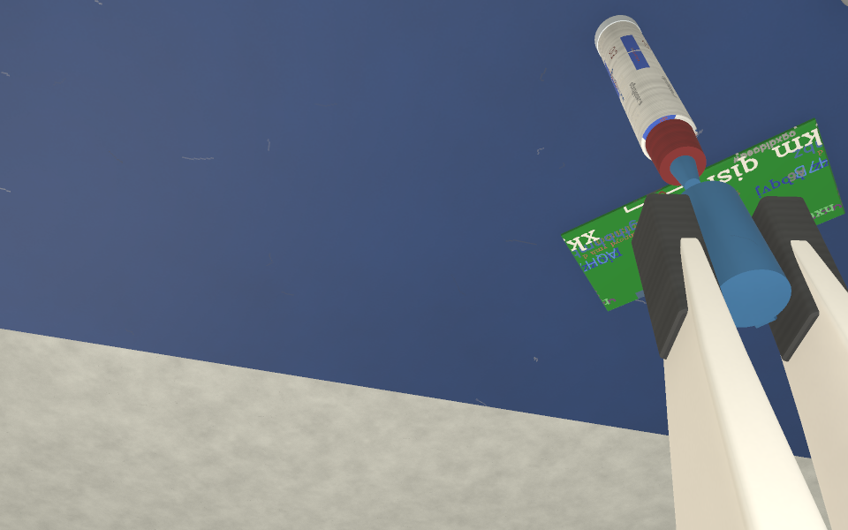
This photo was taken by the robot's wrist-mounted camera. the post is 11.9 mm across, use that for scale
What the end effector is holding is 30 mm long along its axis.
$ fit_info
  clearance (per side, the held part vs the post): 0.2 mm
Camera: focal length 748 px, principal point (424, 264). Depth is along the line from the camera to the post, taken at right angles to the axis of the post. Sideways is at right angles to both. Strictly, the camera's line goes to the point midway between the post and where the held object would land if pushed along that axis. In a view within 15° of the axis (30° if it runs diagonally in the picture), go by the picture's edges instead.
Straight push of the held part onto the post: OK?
Yes. It's lined up and straight, so push it straight on.
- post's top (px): (692, 185)
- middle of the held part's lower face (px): (704, 208)
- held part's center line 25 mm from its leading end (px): (742, 282)
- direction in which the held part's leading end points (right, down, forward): [0.01, -0.63, 0.78]
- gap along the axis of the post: 9.1 mm
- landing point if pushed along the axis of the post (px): (693, 185)
